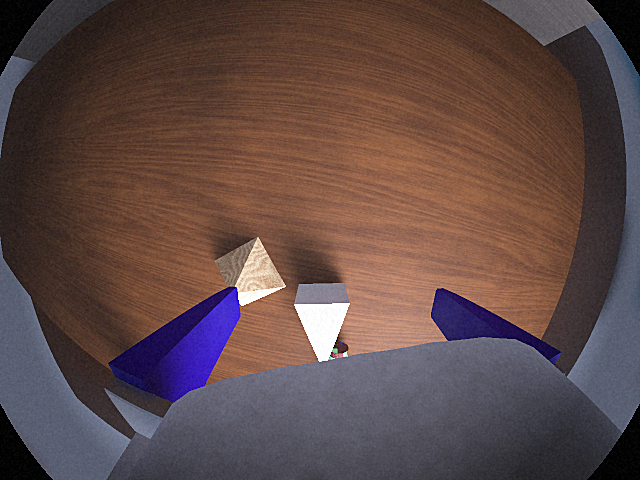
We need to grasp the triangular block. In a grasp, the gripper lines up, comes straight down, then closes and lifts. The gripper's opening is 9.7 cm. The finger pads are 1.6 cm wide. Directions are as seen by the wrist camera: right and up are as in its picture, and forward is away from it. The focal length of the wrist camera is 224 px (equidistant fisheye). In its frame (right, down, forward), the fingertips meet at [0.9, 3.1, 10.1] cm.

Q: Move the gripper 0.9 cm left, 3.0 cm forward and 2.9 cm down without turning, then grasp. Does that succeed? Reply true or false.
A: false

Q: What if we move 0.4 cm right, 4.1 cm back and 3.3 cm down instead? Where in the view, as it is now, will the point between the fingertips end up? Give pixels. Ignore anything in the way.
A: [356, 420]

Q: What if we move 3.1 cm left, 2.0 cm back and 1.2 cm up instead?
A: [262, 290]

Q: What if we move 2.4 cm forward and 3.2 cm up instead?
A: [336, 238]

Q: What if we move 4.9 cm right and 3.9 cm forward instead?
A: [406, 286]
